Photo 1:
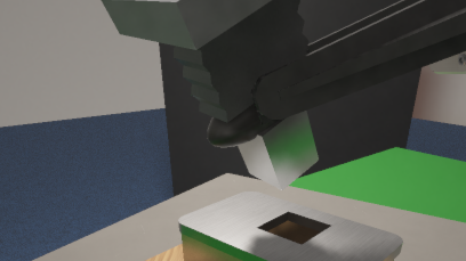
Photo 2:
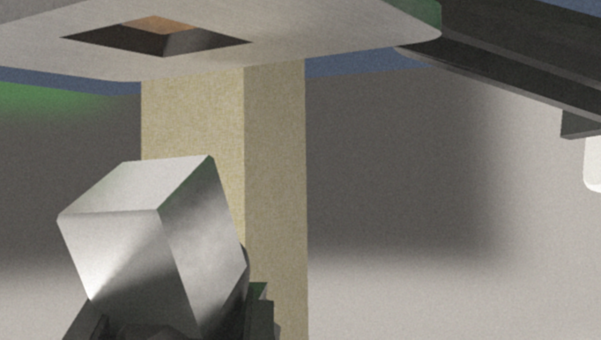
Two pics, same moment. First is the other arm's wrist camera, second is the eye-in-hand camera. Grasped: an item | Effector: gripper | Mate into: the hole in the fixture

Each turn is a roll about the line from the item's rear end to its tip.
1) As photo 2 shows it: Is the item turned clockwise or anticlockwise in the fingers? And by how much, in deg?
19 deg clockwise
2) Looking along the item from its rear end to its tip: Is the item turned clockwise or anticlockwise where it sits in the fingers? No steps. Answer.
Anticlockwise
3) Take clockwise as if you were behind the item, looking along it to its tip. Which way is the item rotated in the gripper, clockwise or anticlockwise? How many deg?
19 deg anticlockwise
